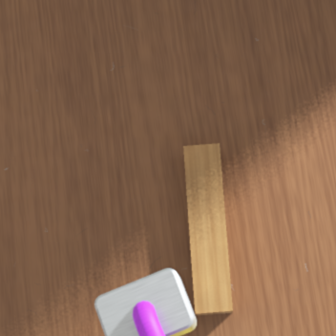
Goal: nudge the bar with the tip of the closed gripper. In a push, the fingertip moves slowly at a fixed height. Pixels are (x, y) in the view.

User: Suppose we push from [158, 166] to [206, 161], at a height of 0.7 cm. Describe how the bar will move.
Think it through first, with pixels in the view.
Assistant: In the view, it goes mostly right.
The center of mass is at [207, 228].
The push's line passes above the center of mass.
Pushing right, above the center of mass, turns it clockwise.
Answer: It slides, and turns clockwise by about 20° (seen from above).
